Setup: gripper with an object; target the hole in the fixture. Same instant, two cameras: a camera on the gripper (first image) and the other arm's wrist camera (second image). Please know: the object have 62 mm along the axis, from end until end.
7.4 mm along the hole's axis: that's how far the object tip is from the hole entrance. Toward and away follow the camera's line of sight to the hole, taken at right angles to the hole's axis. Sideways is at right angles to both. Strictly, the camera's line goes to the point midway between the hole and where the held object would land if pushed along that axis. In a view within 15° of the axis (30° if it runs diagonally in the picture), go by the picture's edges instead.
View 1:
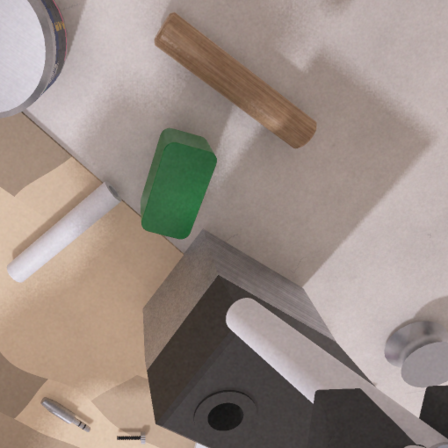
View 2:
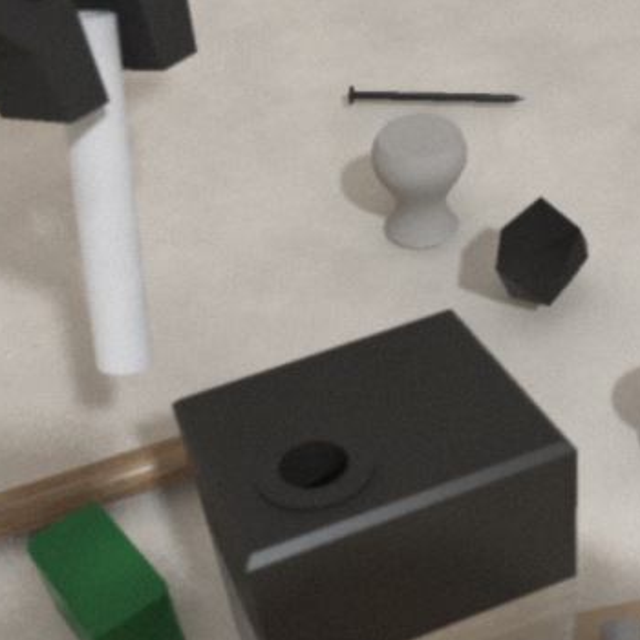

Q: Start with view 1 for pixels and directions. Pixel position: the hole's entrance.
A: (225, 417)
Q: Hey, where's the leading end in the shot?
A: (242, 315)
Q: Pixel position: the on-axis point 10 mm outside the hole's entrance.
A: (233, 438)
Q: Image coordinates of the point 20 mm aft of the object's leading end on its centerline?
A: (284, 348)
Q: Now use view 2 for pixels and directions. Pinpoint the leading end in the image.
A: (125, 363)
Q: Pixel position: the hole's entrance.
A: (313, 464)
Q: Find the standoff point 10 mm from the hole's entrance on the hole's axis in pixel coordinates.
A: (304, 420)
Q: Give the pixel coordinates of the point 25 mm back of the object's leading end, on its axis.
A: (109, 235)
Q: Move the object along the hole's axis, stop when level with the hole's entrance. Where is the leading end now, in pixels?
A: (135, 393)
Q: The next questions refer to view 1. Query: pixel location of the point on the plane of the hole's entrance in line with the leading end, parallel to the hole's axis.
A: (235, 303)
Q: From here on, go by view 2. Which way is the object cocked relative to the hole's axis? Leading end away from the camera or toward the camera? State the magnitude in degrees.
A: 10.8° toward
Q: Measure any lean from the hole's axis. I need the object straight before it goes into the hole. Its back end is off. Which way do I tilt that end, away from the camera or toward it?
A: Toward the camera.
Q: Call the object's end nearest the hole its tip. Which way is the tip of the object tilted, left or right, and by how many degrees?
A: Left, 9.1 degrees
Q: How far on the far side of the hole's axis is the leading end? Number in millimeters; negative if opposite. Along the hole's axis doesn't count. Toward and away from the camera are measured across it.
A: 34.0
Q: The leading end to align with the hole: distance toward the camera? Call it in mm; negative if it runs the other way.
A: 34.0
